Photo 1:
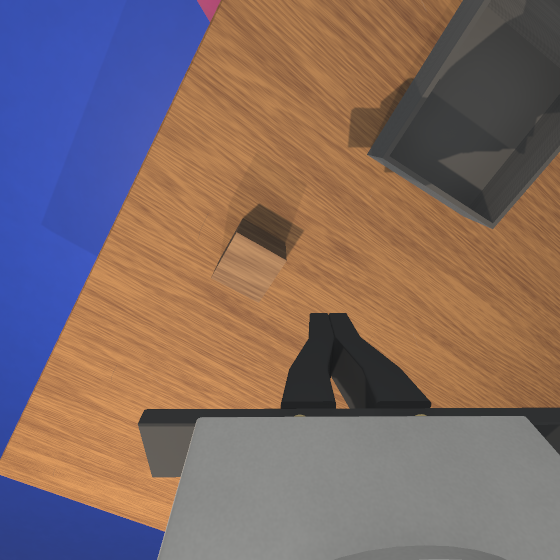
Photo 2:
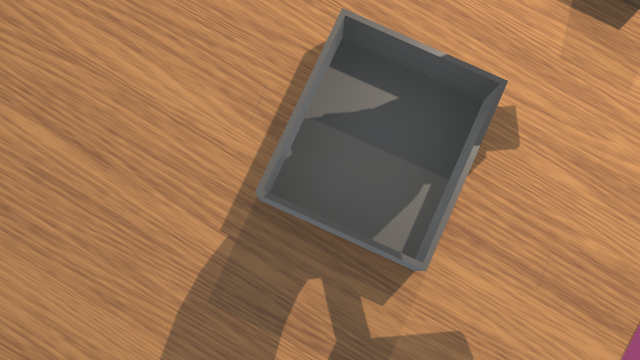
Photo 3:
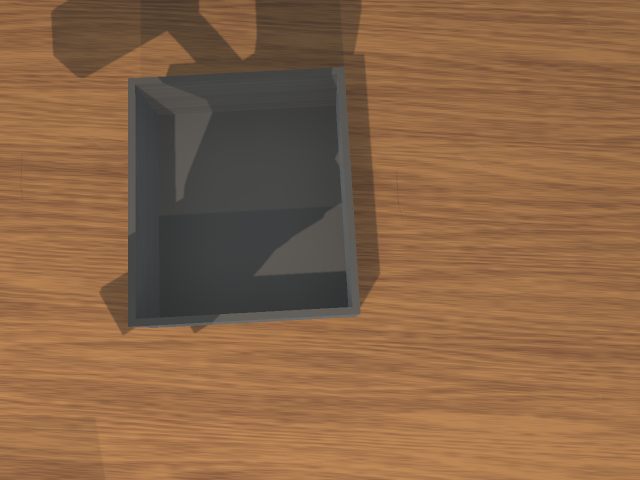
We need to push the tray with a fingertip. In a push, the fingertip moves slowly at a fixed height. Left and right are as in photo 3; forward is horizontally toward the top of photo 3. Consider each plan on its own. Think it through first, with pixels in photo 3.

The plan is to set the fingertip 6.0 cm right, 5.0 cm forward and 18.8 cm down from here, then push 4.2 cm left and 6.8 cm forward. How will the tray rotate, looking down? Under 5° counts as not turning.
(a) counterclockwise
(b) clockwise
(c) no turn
Center of mass: [247, 204]
Path: [220, 398] to [154, 282]
Looking along the push, its line passes 7.2 cm left of the center of mass.
Pushing on the left turns it clockwise.
Answer: b

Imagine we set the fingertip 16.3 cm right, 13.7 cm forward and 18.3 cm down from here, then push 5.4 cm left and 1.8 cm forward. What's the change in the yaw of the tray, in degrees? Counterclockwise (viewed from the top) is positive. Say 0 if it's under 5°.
Center of mass: [247, 204]
Path: [393, 249] to [304, 220]
Looking along the push, its line passes 0.2 cm right of the center of mass.
That leaves almost no lever to turn it.
Answer: 0

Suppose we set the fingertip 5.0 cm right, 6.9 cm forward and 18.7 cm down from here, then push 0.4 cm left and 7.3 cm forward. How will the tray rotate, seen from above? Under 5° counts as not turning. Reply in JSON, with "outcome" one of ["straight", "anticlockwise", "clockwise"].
Center of mass: [247, 204]
Path: [203, 365] to [200, 243]
Looking along the push, its line passes 3.0 cm left of the center of mass.
Pushing on the left turns it clockwise.
Answer: {"outcome": "clockwise"}

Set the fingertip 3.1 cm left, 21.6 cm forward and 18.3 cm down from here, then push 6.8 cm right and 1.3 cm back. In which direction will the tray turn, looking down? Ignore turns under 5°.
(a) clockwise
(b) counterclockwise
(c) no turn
Center of mass: [247, 204]
Path: [80, 124] to [189, 143]
Looking along the push, its line passes 3.2 cm left of the center of mass.
Pushing on the left turns it clockwise.
Answer: a
